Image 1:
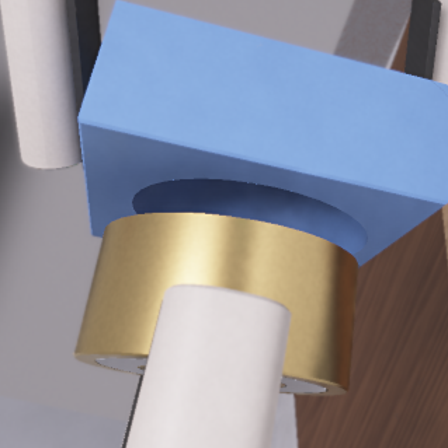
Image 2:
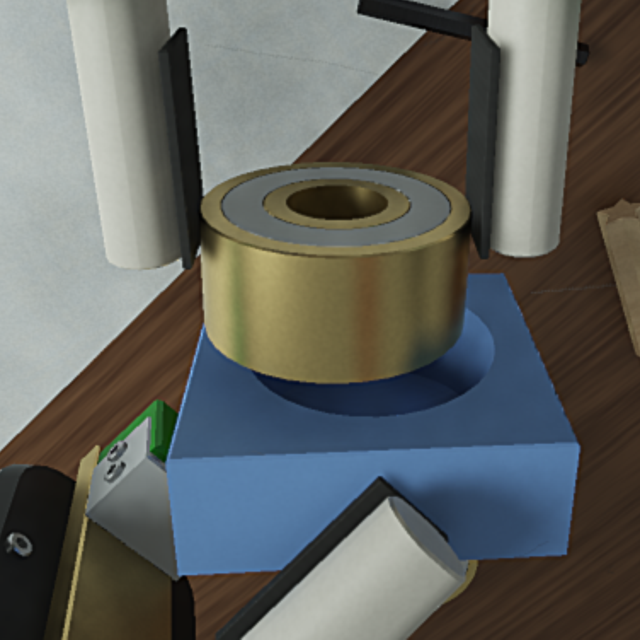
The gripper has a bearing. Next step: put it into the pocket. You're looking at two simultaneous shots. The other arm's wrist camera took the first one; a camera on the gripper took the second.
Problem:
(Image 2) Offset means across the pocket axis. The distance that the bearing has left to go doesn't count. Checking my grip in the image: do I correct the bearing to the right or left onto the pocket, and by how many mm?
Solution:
Right, 5.6 mm
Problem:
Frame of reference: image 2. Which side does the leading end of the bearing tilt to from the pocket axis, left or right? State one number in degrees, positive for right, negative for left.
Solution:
-1
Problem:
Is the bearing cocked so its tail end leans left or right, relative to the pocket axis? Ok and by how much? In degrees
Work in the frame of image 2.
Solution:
Right, 1°
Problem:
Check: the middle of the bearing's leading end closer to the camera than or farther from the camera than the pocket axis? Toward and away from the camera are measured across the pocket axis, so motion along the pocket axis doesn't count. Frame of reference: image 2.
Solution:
Closer
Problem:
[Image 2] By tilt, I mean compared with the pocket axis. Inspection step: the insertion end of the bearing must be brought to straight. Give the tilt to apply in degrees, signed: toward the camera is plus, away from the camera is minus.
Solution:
-2°
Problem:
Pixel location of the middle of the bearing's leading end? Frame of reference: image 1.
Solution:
(232, 254)
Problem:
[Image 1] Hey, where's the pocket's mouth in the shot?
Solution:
(250, 226)
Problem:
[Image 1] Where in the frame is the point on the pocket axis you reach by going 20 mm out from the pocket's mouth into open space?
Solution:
(229, 344)
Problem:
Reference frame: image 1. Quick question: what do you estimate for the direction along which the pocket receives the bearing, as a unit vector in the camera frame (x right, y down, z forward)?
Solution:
[0.13, -0.88, 0.45]
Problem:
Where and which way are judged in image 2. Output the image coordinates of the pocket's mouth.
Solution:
(371, 341)
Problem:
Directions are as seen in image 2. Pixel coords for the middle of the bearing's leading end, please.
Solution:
(336, 313)
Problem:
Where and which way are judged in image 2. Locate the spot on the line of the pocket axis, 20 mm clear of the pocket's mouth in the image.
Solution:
(371, 230)
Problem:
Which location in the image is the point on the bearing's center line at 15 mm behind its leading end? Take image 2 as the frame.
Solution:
(337, 225)
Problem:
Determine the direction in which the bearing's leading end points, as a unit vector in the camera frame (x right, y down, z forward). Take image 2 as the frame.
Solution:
[-0.04, 0.93, 0.36]
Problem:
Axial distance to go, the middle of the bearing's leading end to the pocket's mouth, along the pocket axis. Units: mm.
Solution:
7.1 mm
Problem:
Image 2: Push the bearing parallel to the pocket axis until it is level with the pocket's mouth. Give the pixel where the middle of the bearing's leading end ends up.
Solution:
(336, 351)
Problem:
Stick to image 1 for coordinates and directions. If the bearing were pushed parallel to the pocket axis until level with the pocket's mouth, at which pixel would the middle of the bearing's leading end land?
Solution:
(240, 213)
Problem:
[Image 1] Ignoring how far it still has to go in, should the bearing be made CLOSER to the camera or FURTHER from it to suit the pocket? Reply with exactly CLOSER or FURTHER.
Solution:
FURTHER
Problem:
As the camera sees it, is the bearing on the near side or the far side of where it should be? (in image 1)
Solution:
the near side
